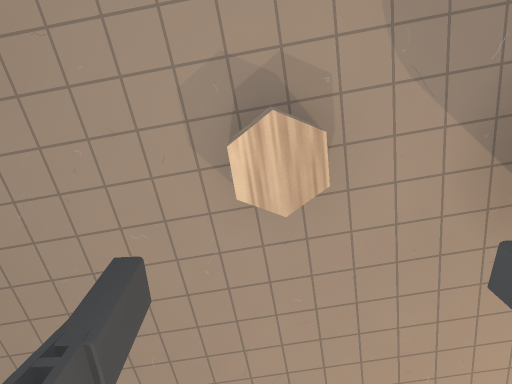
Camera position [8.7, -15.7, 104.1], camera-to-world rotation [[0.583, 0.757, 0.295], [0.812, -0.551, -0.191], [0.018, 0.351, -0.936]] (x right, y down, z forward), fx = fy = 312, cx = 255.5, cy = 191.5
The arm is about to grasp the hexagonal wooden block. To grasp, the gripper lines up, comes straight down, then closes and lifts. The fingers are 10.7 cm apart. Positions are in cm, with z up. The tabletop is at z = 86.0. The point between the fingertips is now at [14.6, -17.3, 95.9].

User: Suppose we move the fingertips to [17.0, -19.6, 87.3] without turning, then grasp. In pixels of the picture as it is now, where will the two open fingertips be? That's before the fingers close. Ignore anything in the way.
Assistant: [189, 238] and [366, 230]

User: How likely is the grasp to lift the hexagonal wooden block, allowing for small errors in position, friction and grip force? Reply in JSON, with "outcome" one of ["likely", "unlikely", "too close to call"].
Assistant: {"outcome": "unlikely"}
